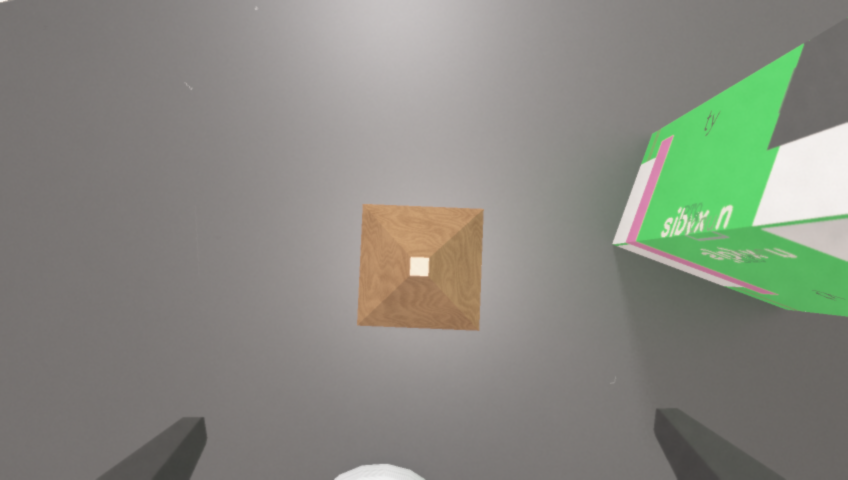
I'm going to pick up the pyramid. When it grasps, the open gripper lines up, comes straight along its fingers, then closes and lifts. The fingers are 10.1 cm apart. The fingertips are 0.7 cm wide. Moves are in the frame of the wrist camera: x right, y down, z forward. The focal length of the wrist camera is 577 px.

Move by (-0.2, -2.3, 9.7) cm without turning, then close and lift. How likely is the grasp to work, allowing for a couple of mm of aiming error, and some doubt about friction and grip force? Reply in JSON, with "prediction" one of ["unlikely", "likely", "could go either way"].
{"prediction": "unlikely"}
